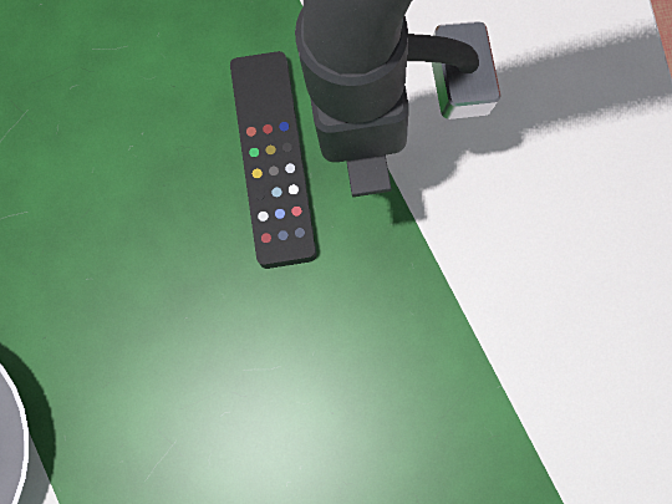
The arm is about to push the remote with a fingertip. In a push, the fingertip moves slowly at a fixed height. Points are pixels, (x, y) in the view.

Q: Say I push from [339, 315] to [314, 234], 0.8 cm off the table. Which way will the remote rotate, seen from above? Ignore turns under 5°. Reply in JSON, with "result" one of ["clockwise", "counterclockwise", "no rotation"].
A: {"result": "no rotation"}
